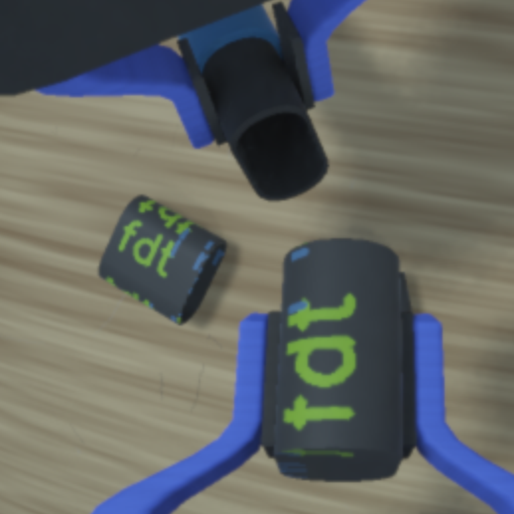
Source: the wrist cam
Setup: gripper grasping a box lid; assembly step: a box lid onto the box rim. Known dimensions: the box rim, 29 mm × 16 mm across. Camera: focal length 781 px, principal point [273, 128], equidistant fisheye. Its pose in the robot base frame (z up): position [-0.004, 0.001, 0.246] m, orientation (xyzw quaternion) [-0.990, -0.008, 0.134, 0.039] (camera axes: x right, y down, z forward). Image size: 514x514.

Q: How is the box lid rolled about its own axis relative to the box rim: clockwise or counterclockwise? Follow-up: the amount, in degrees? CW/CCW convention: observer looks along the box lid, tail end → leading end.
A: clockwise, 12°

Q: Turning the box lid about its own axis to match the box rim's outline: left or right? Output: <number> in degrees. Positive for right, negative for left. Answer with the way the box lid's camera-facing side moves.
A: -12

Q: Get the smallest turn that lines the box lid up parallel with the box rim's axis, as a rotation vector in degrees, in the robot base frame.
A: [-2, 11, 20]

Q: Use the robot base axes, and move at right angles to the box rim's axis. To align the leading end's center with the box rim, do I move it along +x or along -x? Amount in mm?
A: -x, 0.6 mm

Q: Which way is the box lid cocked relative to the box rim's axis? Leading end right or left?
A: right

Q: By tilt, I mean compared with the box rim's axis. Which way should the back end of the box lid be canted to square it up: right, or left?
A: It should be canted right.

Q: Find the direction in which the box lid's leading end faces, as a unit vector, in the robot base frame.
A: [-0.11, 0.87, -0.49]

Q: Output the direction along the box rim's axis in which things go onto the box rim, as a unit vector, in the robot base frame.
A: [-0.48, 0.74, -0.47]

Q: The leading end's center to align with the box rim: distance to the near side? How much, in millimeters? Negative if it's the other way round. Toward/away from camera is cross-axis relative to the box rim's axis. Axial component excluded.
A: -1.2

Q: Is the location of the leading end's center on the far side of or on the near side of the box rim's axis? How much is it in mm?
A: near side, 1.2 mm

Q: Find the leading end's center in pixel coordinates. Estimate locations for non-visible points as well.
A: [341, 279]

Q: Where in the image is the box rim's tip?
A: [281, 156]

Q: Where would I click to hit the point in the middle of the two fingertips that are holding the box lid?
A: [340, 322]

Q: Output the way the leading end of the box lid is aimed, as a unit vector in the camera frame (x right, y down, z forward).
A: [0.05, -0.82, 0.56]

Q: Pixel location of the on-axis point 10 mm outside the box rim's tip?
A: [299, 196]

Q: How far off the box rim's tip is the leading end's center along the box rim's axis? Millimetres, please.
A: 29.7 mm

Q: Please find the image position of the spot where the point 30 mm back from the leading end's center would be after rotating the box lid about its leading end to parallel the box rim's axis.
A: [412, 435]

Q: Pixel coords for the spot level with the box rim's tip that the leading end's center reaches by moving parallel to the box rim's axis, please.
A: [283, 152]
